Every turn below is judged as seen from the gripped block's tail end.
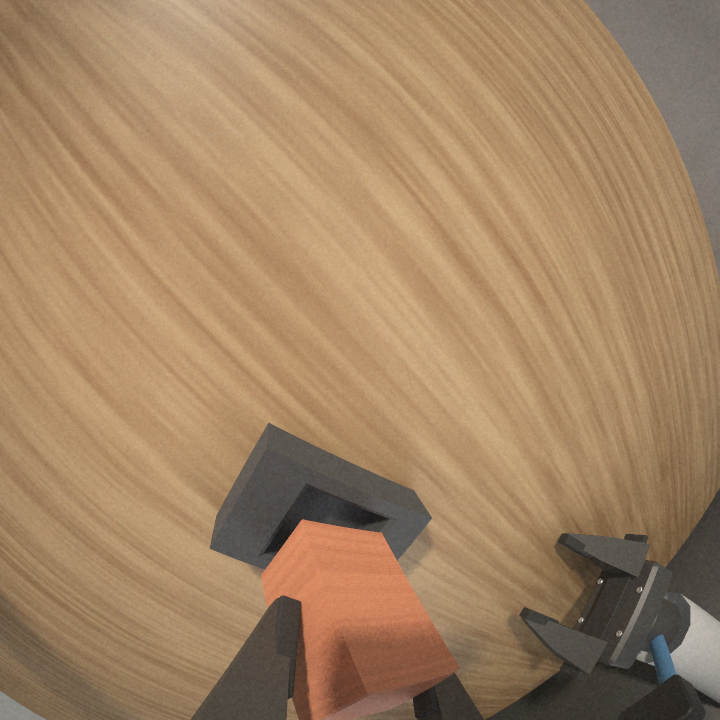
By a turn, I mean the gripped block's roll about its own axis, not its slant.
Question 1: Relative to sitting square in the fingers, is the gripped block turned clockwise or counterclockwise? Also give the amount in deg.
1° clockwise
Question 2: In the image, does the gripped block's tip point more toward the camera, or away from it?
Away
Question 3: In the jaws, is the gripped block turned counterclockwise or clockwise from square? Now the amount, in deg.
1° clockwise
